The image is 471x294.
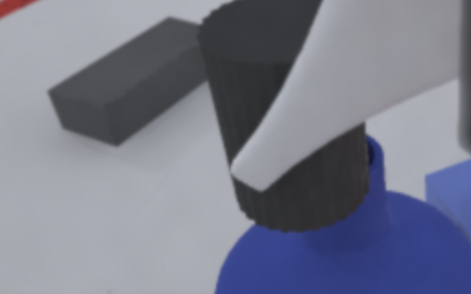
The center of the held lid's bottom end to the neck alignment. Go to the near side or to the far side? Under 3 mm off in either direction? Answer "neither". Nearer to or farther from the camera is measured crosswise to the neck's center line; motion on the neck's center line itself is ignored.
far side
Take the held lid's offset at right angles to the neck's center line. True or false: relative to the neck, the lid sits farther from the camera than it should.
False
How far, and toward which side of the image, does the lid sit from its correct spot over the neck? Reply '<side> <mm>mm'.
left 6.2mm
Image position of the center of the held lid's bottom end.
(304, 186)
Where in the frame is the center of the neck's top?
(334, 156)
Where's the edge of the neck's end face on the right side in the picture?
(383, 149)
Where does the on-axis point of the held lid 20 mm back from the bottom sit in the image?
(288, 90)
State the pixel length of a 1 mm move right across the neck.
5.5
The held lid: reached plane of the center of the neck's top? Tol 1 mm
yes
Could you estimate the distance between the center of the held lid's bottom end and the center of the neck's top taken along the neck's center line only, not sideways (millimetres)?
0.1
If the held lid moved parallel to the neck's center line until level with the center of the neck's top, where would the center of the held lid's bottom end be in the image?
(304, 187)
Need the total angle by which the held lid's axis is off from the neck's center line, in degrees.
0.0
